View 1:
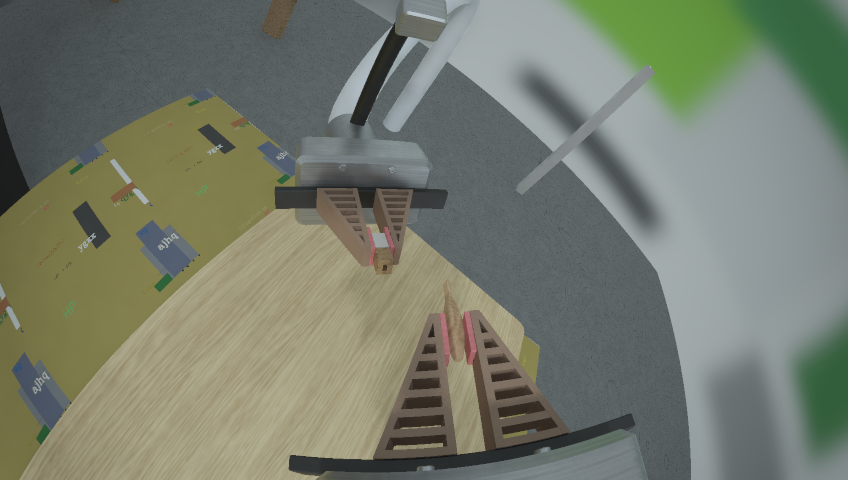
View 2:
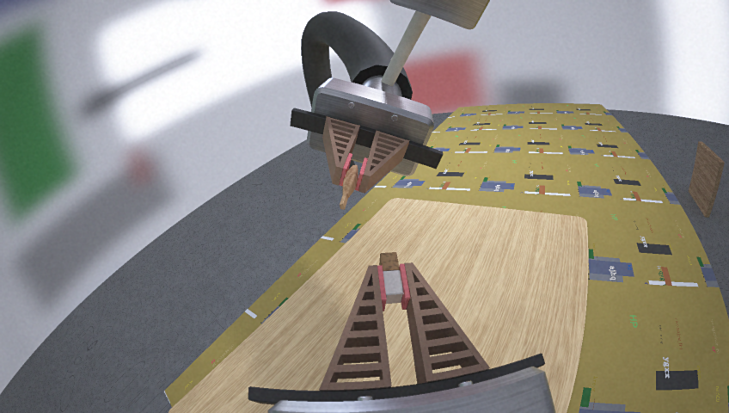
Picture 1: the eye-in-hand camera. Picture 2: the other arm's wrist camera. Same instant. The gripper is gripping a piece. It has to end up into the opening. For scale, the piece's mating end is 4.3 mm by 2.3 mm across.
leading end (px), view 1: (446, 282)
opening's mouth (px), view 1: (385, 268)
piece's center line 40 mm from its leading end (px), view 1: (458, 358)
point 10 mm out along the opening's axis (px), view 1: (389, 281)
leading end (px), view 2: (341, 206)
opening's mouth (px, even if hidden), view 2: (387, 258)
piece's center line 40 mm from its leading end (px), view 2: (355, 167)
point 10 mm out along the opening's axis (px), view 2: (385, 243)
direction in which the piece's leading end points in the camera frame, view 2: [-0.15, 0.64, -0.75]
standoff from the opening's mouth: 26 mm
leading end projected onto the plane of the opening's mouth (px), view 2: (342, 244)
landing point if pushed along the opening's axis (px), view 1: (429, 247)
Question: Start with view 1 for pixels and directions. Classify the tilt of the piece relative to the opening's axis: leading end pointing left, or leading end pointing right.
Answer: right
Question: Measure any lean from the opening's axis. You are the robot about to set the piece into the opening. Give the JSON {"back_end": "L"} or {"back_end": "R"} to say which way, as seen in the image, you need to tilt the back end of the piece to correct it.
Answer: {"back_end": "R"}
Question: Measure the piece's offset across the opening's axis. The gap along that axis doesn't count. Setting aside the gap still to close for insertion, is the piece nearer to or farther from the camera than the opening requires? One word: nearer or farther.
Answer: nearer
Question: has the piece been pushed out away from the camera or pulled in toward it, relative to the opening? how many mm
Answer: pulled in toward the camera, 2 mm
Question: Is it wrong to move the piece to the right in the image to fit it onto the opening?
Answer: Yes
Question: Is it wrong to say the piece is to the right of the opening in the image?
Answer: No
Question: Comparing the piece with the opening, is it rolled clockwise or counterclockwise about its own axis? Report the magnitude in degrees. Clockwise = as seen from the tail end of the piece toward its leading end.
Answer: Unclear from this view: somewhere between 16° clockwise and 23° counterclockwise. A closer look or another angle would help.
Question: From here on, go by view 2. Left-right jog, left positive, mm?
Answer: -22 mm
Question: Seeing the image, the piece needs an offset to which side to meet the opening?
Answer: The right
